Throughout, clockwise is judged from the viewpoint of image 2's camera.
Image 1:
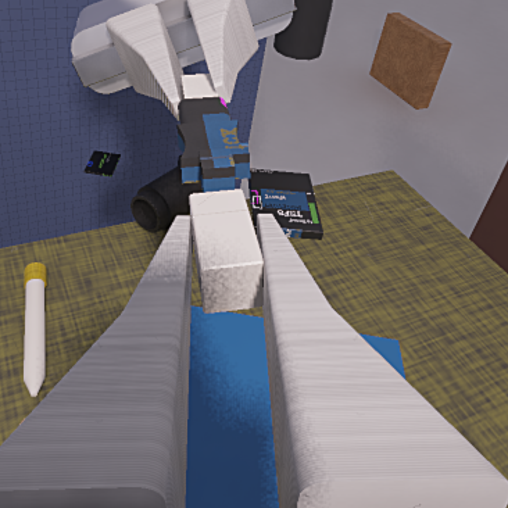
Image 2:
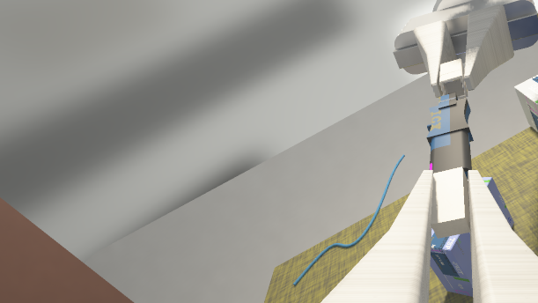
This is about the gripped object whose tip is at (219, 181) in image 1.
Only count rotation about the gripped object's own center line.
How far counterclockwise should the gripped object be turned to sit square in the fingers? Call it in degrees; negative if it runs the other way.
-17
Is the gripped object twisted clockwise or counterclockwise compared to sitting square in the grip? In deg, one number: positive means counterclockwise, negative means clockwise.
17
